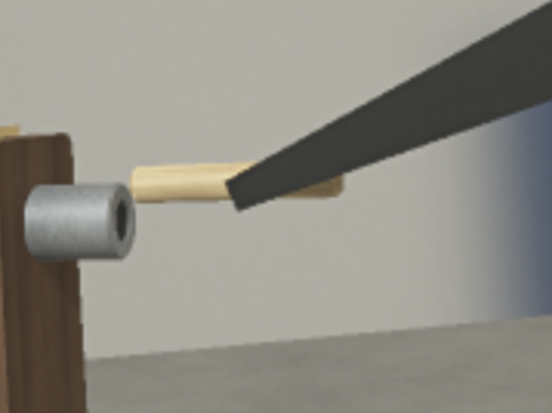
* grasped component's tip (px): (134, 185)
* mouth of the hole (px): (123, 220)
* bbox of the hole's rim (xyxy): [116, 201, 130, 240]
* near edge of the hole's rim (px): (116, 221)
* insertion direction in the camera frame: [-0.96, 0.07, 0.27]
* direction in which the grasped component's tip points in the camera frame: [-0.95, 0.07, 0.31]
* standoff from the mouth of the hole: 1.9 mm
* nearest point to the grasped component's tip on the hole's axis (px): (135, 220)
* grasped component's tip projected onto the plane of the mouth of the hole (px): (122, 185)
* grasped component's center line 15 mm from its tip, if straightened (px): (237, 181)
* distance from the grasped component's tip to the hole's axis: 5.0 mm
